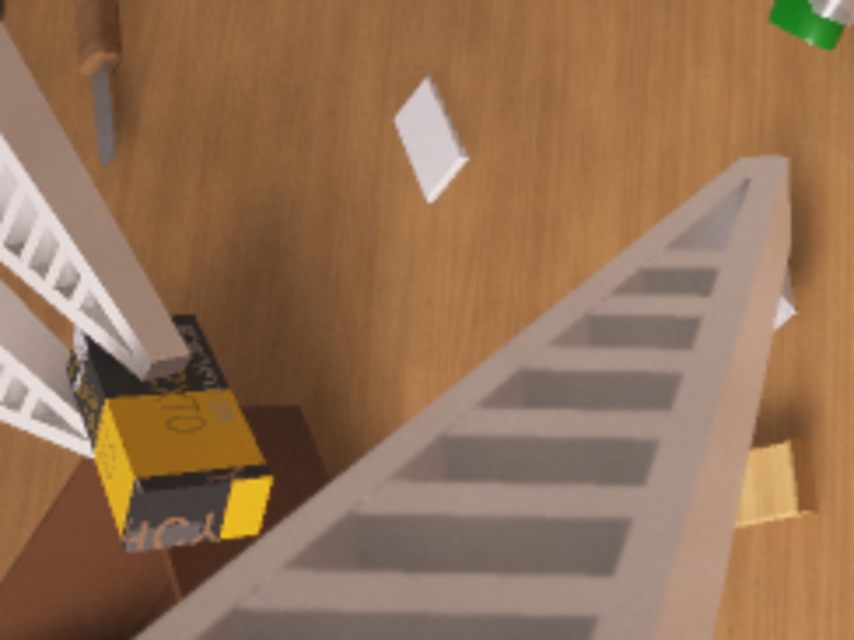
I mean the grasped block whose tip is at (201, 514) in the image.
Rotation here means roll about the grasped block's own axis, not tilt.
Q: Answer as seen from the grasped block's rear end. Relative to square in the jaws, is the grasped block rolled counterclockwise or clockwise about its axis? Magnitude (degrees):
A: clockwise, 10°
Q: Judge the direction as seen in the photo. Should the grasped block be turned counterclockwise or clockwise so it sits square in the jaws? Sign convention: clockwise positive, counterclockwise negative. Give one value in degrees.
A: 10
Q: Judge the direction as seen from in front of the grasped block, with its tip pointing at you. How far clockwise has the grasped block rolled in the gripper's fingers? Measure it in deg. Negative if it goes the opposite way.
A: -10
